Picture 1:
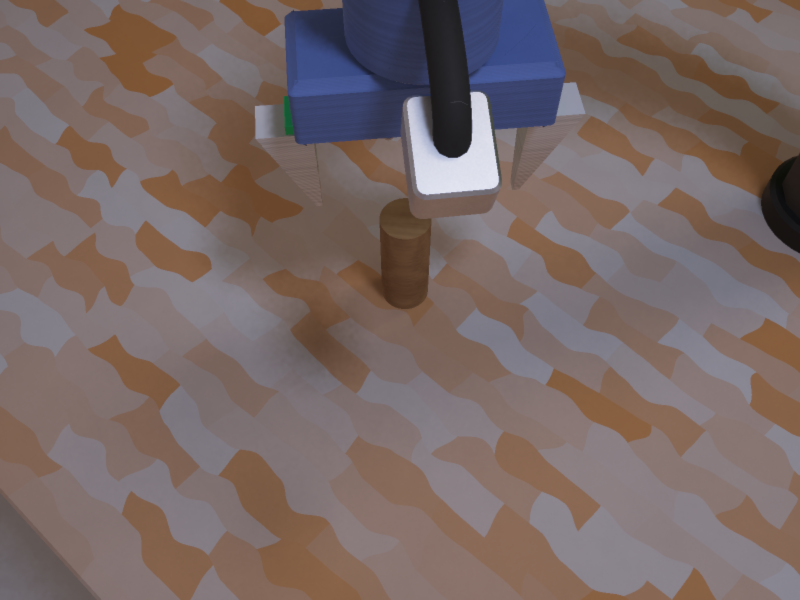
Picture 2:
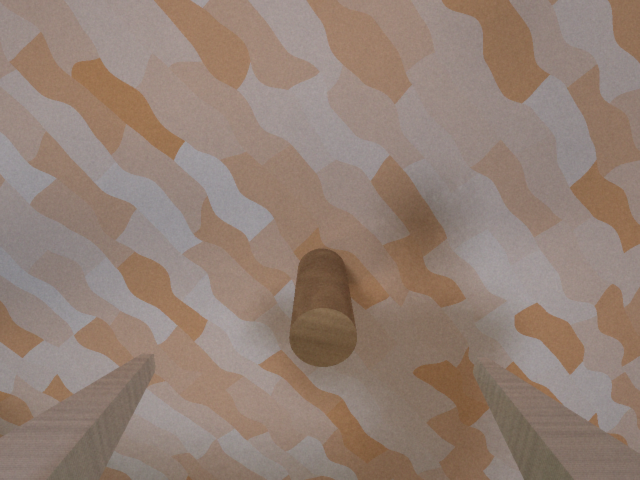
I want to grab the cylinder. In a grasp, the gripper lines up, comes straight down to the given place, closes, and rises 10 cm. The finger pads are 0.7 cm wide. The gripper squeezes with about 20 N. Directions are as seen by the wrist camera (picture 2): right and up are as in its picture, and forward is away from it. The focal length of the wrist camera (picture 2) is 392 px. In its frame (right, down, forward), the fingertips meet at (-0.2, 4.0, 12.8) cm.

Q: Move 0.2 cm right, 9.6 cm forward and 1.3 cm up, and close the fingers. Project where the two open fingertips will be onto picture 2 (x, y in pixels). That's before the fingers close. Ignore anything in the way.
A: (229, 287) and (411, 289)

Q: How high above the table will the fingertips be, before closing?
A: 3.8 cm

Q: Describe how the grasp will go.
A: It's held firmly, and lifts cleanly.

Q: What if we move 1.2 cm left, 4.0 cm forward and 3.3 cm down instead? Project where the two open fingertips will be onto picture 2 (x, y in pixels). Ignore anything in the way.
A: (165, 409) and (408, 412)

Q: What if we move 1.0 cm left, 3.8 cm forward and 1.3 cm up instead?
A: (168, 303) and (415, 306)
